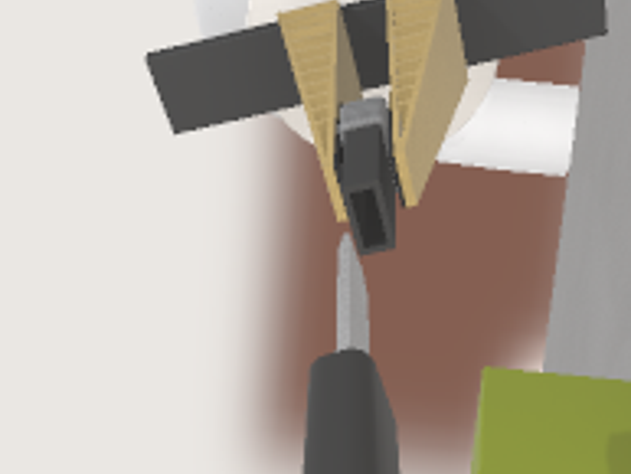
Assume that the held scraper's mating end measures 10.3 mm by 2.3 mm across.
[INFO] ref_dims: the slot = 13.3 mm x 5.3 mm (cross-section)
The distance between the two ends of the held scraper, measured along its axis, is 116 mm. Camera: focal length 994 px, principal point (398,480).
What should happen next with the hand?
Swing the held scraper's tail end 4° farther from the camera, pivoting on its leading end. Twist it 3° clockwise, as seen from its tail end. Shift the held scraper 2.8 mm right and 8.6 mm farther from the camera. Then push it straight in.
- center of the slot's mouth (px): (368,219)
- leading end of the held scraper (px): (353,253)
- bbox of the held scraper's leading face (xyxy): [343, 232, 362, 274]
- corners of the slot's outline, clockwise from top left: (348,193), (373,187), (388,243), (364,248)
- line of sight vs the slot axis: 27°
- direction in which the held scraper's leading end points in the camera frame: [-0.04, -0.62, 0.78]
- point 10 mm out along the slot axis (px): (368,241)
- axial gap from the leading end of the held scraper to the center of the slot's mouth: 30.6 mm
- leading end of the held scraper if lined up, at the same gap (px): (366,294)
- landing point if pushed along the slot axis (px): (357,180)
